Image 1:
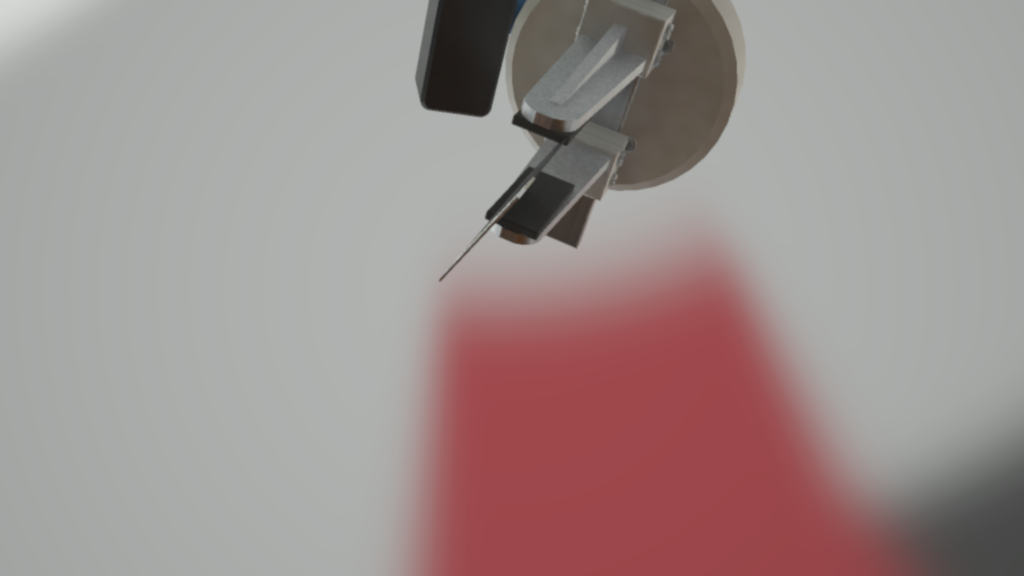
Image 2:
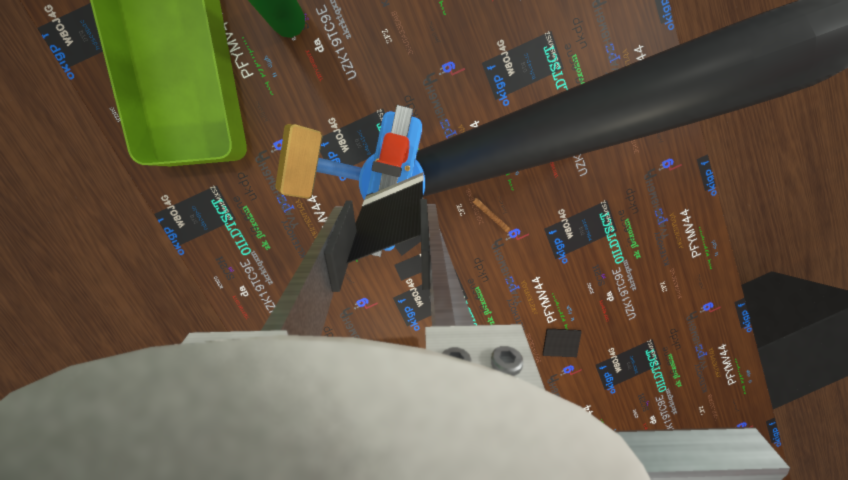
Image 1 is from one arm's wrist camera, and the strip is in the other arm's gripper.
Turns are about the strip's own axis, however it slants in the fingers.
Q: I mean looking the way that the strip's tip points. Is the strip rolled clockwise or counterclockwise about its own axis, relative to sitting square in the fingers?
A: counterclockwise
